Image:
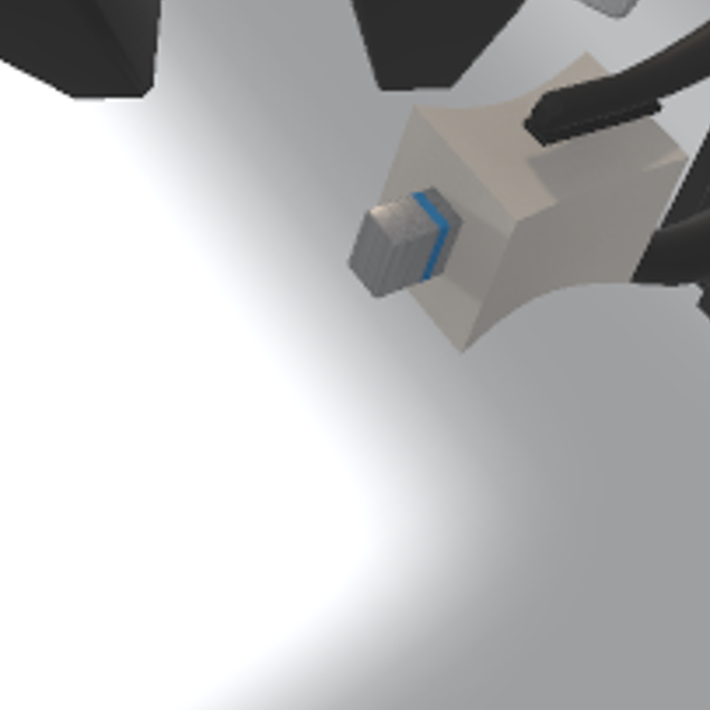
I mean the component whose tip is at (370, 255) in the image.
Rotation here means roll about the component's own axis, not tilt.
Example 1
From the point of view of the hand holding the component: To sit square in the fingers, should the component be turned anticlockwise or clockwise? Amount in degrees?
Clockwise, 1°
